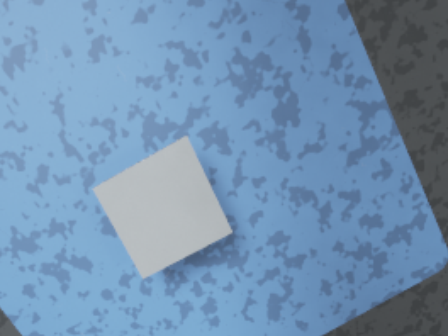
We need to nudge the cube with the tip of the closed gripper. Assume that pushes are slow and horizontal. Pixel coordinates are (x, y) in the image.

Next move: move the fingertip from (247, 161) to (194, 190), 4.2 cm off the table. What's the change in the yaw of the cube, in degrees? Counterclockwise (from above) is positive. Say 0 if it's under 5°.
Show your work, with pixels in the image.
In the image, it goes mostly left.
The center of mass is at (162, 205).
The push's line passes through the center of mass.
Pushing left, through the center of mass, slides it with almost no turn.
Answer: 0
